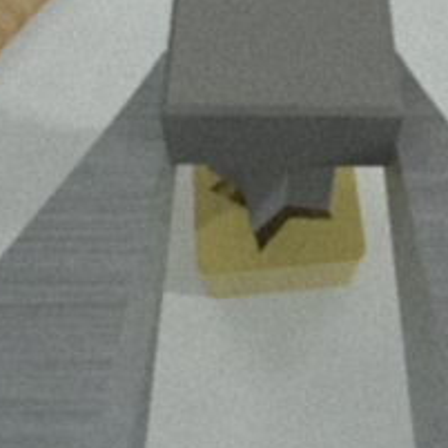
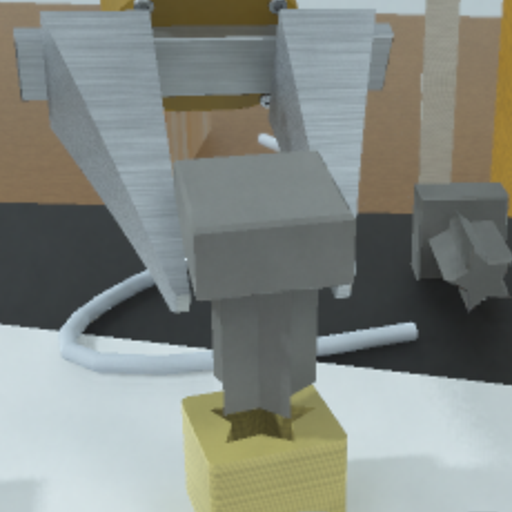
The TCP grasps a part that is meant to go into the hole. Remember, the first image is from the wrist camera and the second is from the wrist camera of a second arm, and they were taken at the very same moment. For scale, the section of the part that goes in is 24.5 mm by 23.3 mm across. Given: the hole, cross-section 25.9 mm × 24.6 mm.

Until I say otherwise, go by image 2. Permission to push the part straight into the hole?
No. Tilt the part's top 8 deg farther from the camera, pivoting on its tip. Twist it 5 deg counterclockwise, as seen from its top. Then push it straight in.
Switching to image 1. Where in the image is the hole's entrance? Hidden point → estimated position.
[274, 183]
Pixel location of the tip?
[273, 173]
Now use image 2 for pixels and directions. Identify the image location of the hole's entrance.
[262, 417]
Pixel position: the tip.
[262, 392]
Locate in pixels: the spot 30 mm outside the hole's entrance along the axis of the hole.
[259, 304]
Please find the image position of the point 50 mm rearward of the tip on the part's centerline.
[261, 205]
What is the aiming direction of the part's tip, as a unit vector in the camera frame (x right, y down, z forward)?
[-0.06, 0.85, 0.52]
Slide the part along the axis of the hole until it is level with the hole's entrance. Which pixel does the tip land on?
[263, 417]
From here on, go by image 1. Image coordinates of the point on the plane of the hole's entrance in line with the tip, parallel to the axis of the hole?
[273, 183]
